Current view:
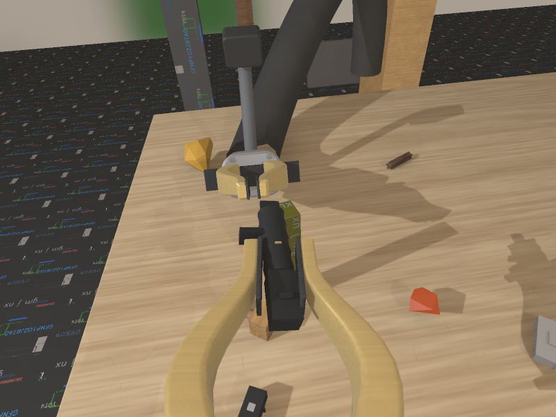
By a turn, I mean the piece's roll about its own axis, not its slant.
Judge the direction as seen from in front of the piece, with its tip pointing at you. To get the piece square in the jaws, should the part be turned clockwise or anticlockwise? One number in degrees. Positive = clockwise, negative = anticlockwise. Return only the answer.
8.9
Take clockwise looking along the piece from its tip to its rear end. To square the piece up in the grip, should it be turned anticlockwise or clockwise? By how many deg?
clockwise, 8.9°
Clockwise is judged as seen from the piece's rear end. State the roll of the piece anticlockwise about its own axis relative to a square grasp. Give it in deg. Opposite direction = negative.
-8.9
